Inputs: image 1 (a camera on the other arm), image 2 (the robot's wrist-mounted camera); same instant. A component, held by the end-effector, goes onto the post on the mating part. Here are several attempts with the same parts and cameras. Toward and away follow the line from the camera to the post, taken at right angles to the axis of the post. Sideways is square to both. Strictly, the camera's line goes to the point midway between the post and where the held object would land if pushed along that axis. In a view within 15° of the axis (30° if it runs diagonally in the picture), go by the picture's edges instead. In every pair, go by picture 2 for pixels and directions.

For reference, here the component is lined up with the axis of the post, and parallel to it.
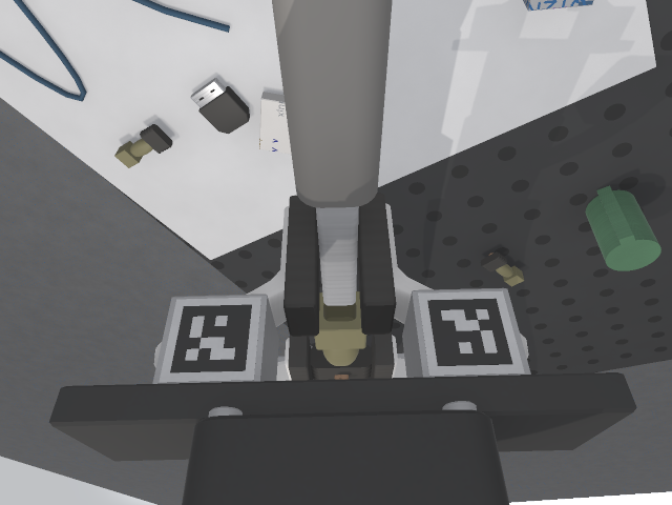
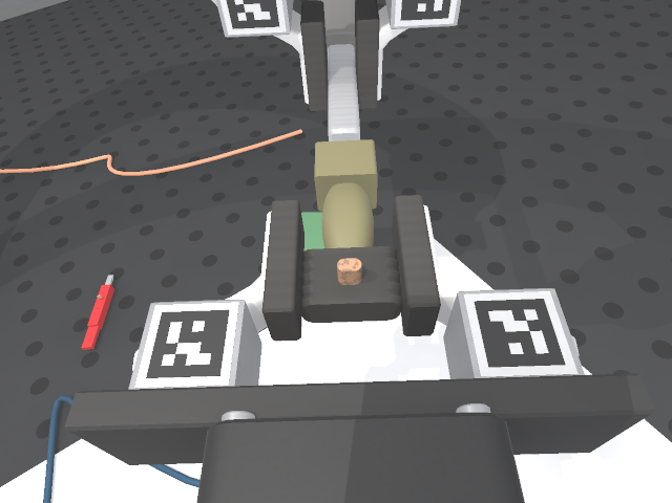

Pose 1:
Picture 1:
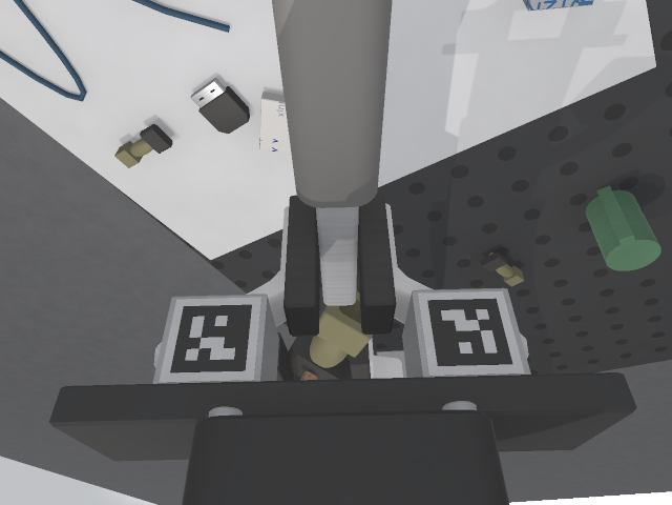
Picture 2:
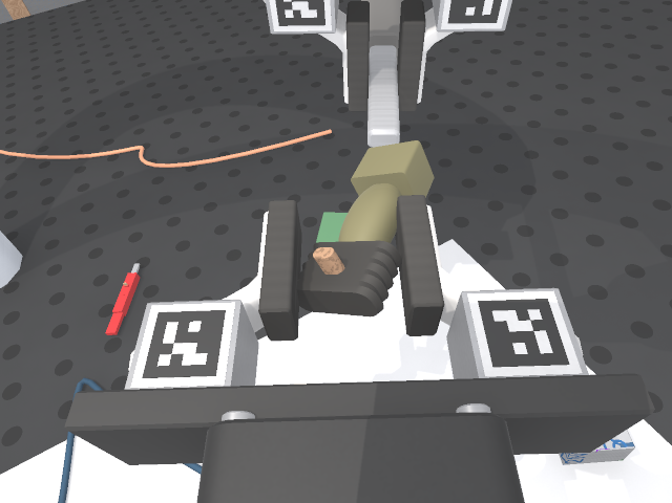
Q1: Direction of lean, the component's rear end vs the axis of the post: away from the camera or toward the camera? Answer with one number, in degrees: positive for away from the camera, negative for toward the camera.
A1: -3
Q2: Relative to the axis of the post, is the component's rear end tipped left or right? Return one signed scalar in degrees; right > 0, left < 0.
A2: -19
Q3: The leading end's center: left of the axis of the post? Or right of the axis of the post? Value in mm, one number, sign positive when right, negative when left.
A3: 4.4
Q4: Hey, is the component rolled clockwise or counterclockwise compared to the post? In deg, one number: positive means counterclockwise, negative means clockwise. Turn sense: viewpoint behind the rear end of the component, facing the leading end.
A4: 25

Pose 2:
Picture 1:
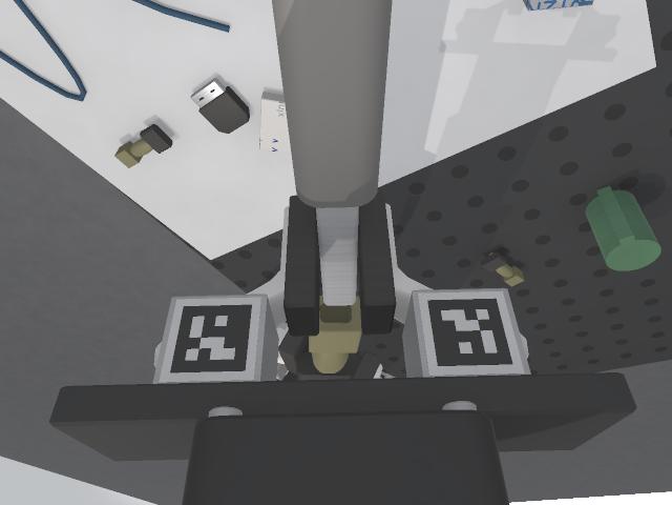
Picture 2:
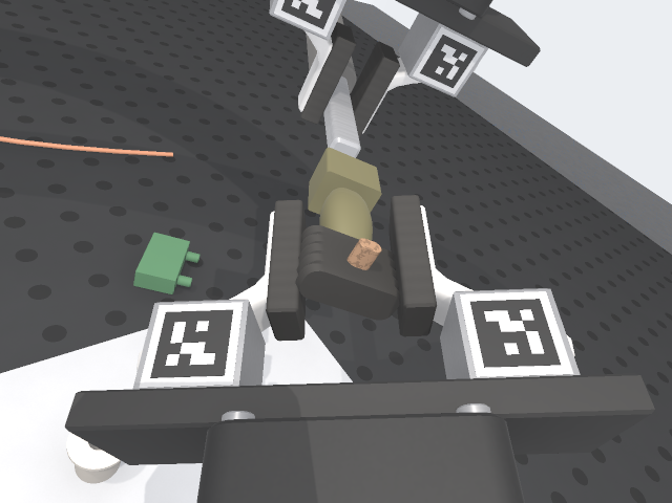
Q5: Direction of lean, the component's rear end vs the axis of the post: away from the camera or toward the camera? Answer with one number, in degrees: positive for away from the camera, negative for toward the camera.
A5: -7
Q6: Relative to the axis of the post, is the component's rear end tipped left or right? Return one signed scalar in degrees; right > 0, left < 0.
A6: -2
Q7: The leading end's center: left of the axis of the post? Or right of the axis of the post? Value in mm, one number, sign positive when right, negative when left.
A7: -1.5
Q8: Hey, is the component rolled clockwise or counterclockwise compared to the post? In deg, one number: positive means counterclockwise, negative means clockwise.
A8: -1

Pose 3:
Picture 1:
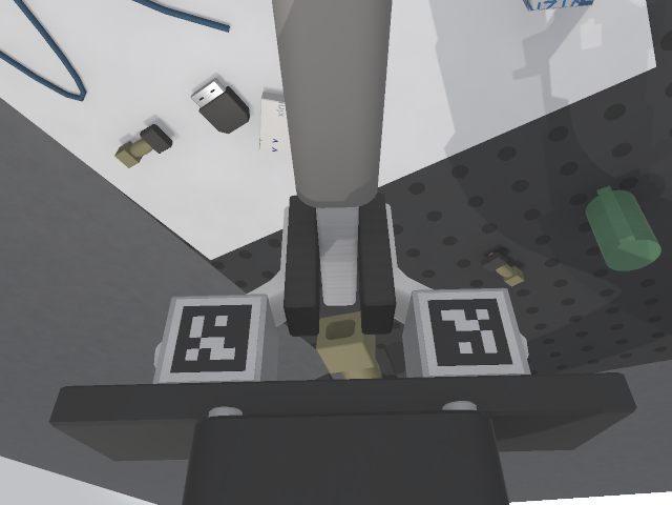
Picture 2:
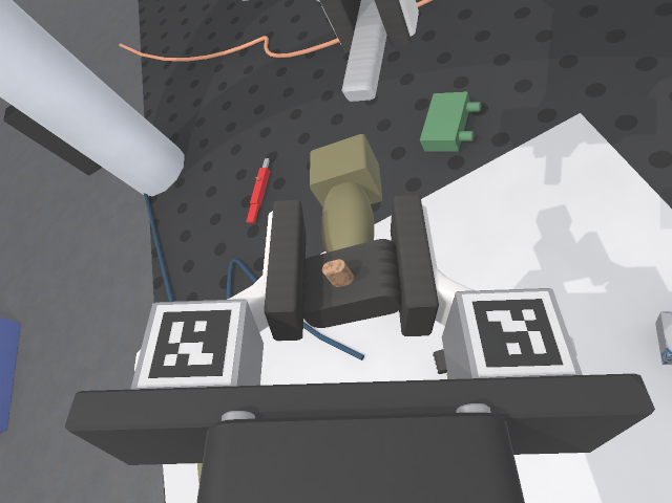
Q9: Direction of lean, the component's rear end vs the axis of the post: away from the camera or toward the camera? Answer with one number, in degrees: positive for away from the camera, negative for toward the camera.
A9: -21
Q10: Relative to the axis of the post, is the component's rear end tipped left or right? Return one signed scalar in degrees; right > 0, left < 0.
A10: 9
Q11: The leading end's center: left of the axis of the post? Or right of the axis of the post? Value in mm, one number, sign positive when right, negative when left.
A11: 0.0
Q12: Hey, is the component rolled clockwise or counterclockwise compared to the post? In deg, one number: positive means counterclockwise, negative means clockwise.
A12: 3

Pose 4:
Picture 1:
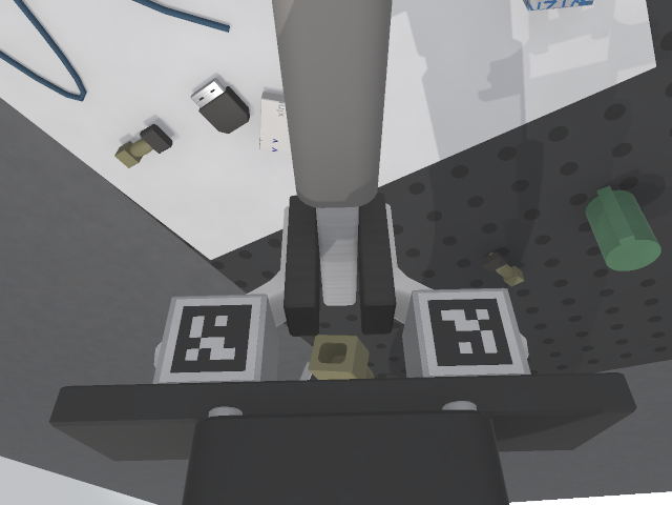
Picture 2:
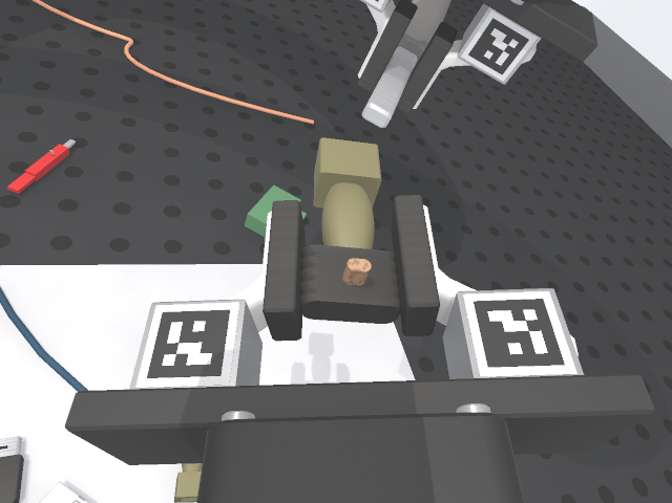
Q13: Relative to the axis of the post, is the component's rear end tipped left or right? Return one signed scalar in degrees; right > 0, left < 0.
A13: 20
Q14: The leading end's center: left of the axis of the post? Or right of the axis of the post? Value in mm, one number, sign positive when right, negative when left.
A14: -2.5
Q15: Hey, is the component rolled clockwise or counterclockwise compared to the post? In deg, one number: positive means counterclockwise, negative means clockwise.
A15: 12

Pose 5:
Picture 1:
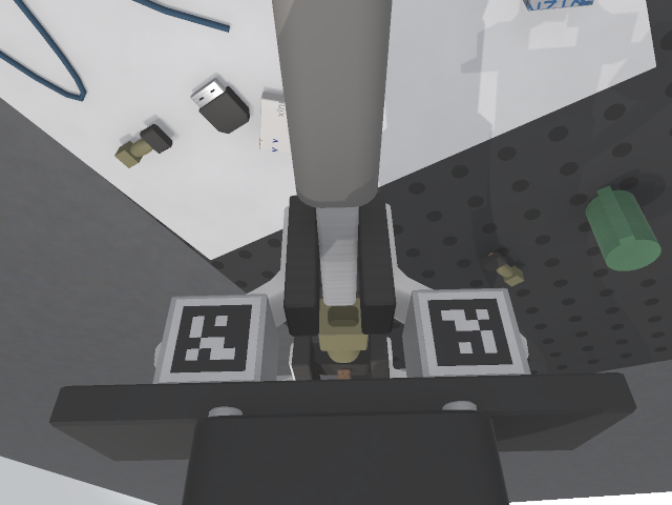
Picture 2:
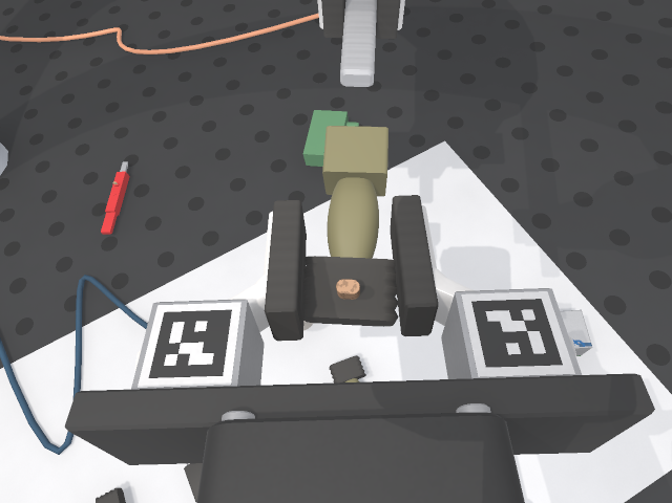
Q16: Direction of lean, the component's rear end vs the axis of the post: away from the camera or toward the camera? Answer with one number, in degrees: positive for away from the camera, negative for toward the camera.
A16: 4
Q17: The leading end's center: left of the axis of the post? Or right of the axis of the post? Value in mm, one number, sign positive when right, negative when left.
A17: 1.0
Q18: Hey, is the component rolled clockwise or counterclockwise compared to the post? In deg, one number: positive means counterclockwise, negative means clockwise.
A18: 1
